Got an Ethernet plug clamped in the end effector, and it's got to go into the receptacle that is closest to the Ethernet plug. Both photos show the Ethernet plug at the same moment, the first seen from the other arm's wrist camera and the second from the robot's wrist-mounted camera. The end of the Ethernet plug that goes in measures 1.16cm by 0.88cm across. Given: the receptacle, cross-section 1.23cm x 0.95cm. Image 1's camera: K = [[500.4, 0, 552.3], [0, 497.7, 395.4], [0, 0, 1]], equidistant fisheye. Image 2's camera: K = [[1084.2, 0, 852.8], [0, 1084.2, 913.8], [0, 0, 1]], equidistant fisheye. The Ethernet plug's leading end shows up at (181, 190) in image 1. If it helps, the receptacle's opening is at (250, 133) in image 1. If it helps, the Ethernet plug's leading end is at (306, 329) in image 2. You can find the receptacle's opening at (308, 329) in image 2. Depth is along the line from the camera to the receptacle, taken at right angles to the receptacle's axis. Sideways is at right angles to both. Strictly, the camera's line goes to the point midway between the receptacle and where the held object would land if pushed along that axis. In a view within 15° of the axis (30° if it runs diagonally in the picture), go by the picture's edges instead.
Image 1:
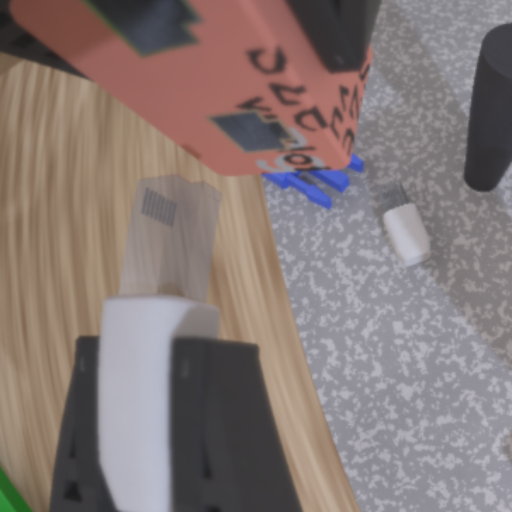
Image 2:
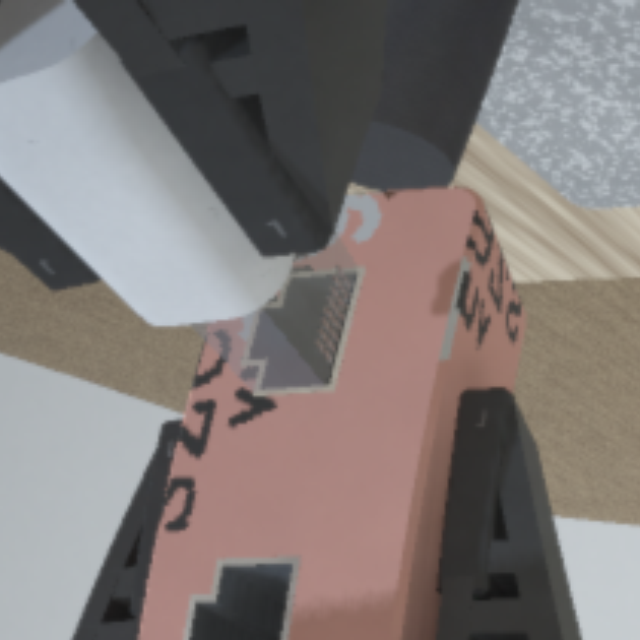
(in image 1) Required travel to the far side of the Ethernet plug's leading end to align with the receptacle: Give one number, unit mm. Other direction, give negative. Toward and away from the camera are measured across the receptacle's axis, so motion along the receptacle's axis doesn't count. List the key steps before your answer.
Image 1: tip at (181, 190), receptacle at (250, 133)
Image 2: tip at (306, 329), receptacle at (308, 329)
Let g be the gap along the axis, d the offset away from image 1's camera, and s the offset to the right in image 1
s ≈ -8.1 mm
In image 1 it looks 8.6 mm out along the axis: 0.91 g + 0.42 d + 0.02 s = 8.6
In image 2 it looks -0.1 mm across the axis (right is positive): 0.98 d - 0.22 s = -0.1
Solving: g = 10.5 mm, d = -1.9 mm
Final answer: 1.9
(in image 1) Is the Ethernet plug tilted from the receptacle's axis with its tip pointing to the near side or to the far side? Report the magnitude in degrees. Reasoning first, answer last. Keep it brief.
If it were straight, the Ethernet plug would be seen about 72° from end-on
It's seen about 72° from end-on
Its rear end leans 72 - 72 = 0°
Final answer: 0°
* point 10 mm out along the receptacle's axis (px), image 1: (236, 197)
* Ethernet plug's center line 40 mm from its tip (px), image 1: (161, 496)
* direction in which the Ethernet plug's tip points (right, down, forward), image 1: [0.06, -1.00, -0.04]
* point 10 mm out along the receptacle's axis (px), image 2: (268, 276)
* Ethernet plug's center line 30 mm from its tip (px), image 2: (139, 106)
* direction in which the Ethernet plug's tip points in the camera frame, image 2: [-0.08, 0.00, 1.00]
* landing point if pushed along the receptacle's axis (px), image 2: (348, 384)
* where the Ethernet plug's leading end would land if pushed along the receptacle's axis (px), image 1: (198, 119)
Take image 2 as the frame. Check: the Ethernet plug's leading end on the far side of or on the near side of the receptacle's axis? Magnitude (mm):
near side, 8.3 mm
